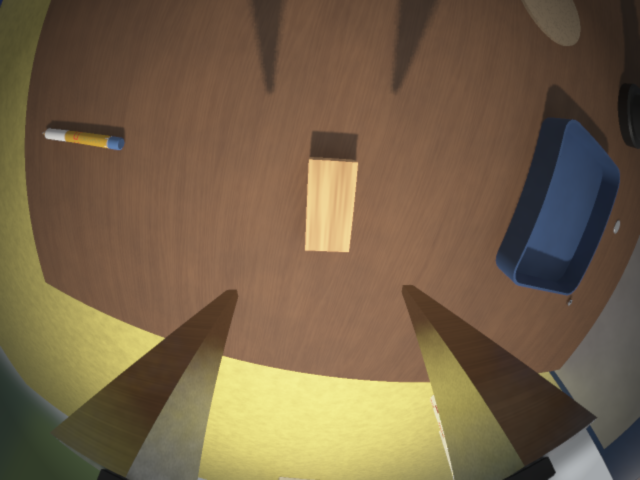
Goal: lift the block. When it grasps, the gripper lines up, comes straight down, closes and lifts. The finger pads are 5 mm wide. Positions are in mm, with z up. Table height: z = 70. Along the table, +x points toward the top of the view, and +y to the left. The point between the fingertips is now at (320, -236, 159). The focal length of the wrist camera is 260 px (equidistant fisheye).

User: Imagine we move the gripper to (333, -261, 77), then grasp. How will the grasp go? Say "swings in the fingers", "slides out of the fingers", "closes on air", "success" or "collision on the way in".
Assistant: success
